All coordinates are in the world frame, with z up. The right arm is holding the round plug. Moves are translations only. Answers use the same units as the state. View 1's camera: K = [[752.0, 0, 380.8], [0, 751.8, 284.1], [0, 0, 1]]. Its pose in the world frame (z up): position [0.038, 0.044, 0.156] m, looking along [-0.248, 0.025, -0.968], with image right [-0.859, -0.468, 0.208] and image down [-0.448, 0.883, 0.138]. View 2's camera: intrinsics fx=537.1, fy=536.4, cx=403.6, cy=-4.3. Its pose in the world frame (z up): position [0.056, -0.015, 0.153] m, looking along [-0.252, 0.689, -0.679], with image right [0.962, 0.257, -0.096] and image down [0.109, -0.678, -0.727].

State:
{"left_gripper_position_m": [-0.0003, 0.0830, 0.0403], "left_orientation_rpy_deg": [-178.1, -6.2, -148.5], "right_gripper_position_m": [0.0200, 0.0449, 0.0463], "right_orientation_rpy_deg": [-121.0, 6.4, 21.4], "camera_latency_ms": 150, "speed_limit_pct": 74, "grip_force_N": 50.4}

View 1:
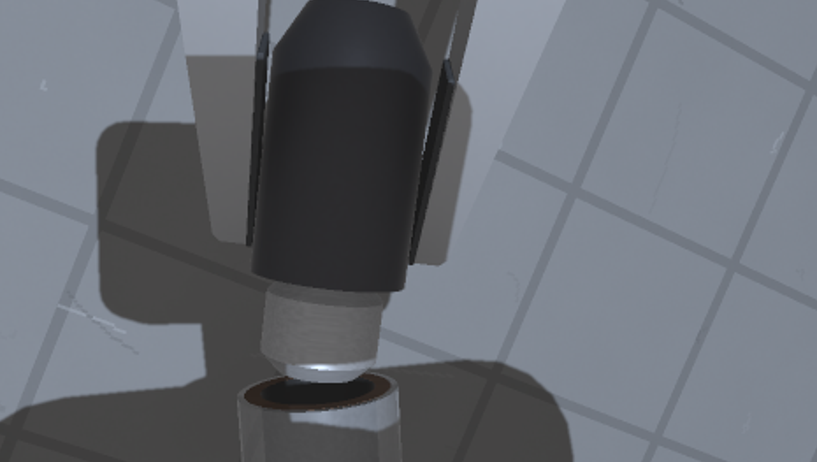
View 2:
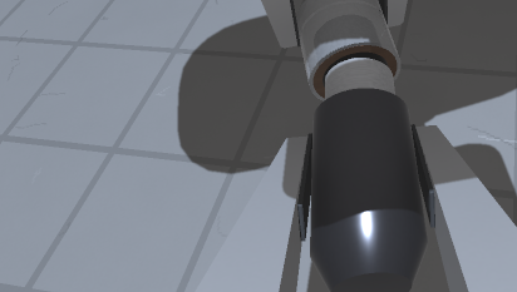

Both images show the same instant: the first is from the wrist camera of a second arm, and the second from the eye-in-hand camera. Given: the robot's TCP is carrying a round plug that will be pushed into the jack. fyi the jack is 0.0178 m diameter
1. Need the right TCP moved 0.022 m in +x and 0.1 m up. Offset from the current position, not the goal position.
[0.0220, 0.0000, 0.1000]
